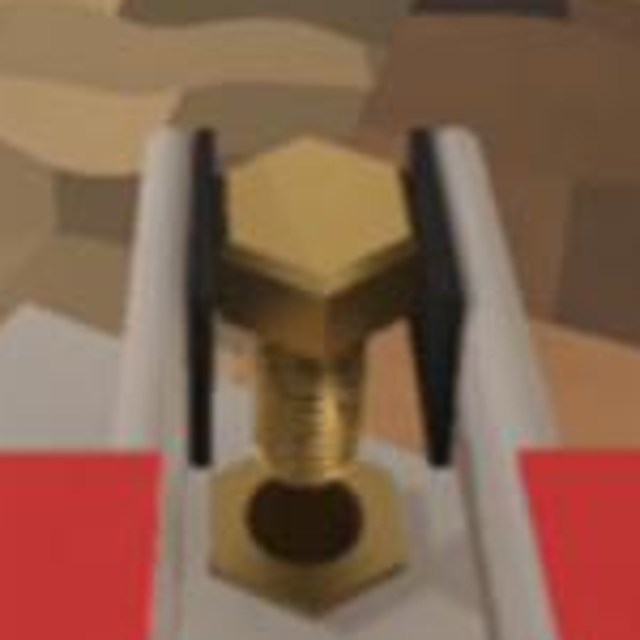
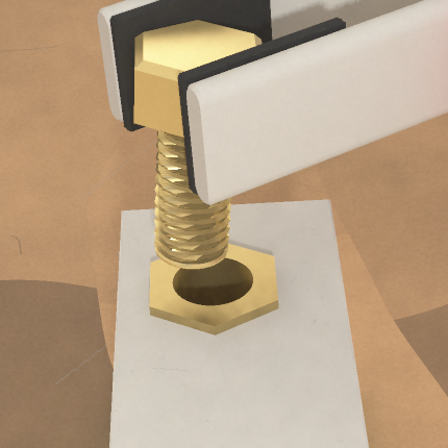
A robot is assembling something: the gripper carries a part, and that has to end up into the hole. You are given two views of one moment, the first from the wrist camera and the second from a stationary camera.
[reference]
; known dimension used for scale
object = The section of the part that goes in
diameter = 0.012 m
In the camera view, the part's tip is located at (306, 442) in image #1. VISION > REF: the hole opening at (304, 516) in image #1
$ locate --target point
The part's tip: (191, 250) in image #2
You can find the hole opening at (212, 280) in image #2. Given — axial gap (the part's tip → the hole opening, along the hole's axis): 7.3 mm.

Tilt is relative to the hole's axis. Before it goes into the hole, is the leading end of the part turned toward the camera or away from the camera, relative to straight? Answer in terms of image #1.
away

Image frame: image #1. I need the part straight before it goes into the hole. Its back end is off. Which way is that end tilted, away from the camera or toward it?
Toward the camera.

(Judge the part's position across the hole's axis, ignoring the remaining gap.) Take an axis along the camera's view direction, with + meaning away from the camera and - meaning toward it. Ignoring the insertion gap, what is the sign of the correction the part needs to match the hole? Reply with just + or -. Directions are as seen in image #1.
-

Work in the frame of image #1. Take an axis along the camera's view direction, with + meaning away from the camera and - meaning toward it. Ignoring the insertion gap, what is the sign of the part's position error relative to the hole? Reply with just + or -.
+
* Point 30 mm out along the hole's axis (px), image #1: (311, 301)
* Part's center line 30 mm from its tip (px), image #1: (314, 241)
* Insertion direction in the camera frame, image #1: [0.00, 0.87, 0.48]
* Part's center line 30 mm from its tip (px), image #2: (198, 78)
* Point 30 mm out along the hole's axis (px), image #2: (203, 120)
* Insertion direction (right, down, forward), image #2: [0.08, 0.79, 0.61]
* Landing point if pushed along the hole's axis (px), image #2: (193, 287)
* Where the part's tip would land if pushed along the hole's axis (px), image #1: (305, 490)

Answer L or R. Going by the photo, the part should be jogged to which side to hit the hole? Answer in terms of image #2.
R
